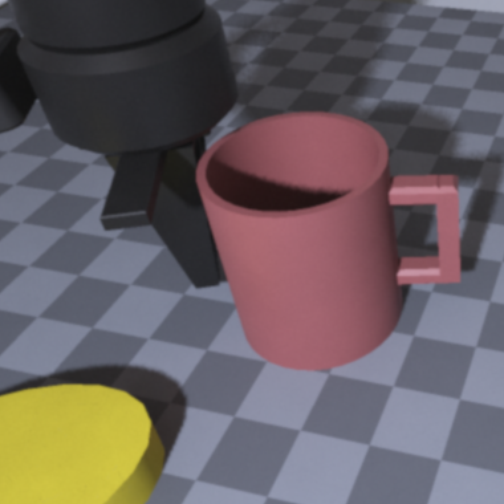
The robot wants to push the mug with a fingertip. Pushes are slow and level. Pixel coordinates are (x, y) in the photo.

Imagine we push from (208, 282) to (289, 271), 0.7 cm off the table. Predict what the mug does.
It slides, and turns clockwise by about 10° (seen from above).
